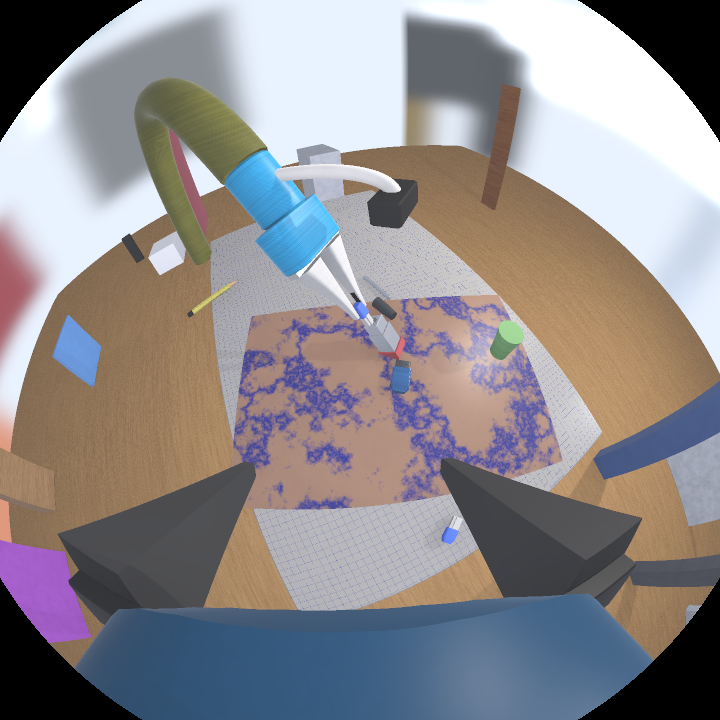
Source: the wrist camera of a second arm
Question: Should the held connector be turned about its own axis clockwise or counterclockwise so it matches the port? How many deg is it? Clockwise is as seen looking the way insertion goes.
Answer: Can't tell exactly from this view: somewhere between 4.0° clockwise and 45.0° counterclockwise. A closer look or another angle would help.

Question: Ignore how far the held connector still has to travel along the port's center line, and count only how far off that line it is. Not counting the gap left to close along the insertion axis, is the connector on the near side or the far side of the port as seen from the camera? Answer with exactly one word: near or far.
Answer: near

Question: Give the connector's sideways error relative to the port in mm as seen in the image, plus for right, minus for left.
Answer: -5.2 mm

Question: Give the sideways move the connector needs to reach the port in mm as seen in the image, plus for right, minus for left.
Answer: +5.2 mm
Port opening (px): (372,320)
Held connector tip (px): (369,323)
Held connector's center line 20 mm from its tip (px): (361,312)
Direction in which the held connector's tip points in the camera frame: [0.52, 0.60, 0.61]
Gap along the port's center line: 6.5 mm
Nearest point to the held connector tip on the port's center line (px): (370,317)
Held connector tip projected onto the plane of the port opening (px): (372,326)
